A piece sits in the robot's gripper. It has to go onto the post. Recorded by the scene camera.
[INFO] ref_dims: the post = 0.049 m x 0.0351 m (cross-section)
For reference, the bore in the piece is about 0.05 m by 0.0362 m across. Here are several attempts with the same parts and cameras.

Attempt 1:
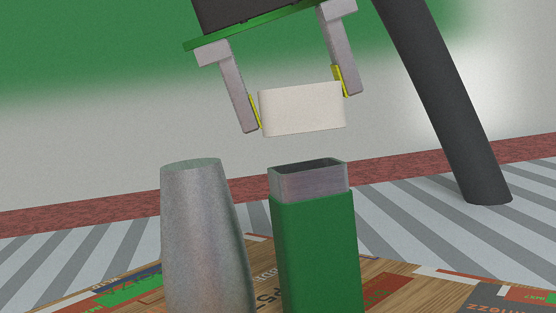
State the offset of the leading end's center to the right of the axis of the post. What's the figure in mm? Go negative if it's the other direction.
0.9
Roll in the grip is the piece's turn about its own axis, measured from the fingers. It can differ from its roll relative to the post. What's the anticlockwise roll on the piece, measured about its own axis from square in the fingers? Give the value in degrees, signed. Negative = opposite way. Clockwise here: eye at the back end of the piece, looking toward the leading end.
1
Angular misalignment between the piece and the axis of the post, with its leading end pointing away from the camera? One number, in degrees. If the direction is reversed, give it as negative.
-5
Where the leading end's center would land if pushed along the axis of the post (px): [307, 166]
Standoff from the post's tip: 23.9 mm

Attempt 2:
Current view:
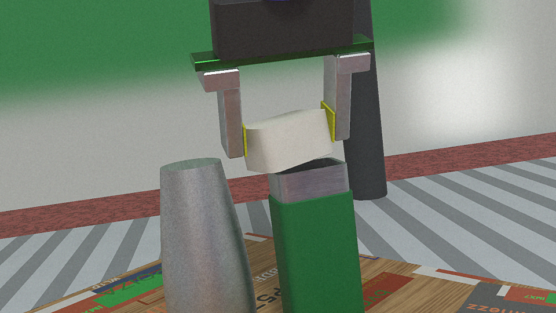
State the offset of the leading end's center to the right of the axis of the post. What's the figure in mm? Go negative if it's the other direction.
-10.4
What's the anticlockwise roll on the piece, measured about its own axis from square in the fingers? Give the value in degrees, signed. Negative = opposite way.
17
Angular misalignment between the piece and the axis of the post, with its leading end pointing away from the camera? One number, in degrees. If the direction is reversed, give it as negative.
2
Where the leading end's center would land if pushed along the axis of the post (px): [290, 165]
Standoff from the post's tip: 3.4 mm

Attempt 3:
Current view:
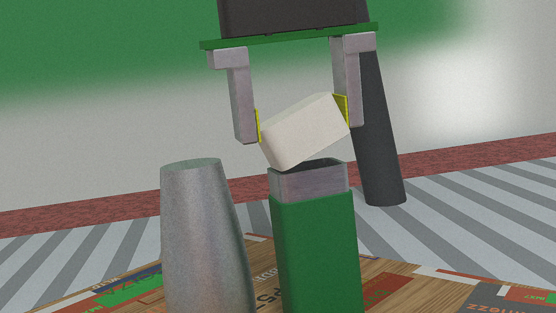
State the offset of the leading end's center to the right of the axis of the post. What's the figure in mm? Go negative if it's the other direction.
3.9
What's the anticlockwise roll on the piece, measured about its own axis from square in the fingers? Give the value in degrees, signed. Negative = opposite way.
-1
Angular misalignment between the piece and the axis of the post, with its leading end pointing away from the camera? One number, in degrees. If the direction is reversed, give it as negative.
3
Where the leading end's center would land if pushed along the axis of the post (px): [311, 164]
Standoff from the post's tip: 10.3 mm

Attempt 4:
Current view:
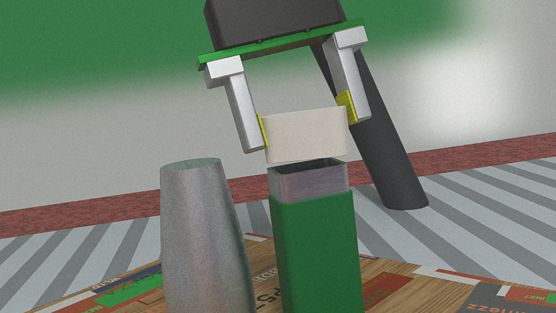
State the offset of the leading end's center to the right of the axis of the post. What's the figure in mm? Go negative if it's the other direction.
3.2
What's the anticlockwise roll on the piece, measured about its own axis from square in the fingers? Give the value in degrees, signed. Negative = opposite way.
-27
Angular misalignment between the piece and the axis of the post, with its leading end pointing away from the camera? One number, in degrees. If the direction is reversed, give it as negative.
-3
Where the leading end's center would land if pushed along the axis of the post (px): [310, 165]
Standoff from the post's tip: 7.1 mm
